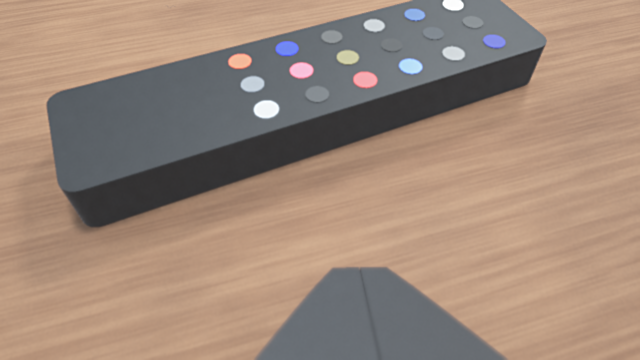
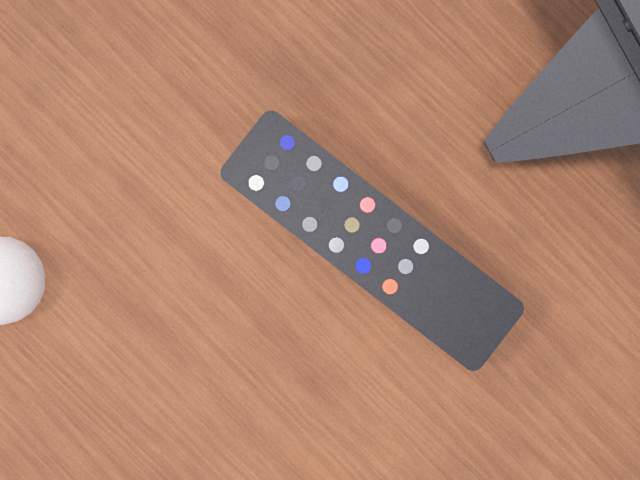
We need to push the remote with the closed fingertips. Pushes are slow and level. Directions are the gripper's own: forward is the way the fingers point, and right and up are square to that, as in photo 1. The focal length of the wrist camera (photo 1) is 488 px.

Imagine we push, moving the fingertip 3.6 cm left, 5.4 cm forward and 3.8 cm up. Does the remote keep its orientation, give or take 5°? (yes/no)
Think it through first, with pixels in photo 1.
The push goes from (358, 292) to (231, 99).
In photo 1, it goes mostly up.
The center of mass is at (313, 87).
The push's line passes left of the center of mass.
Pushing up, left of the center of mass, turns it clockwise.
Answer: no
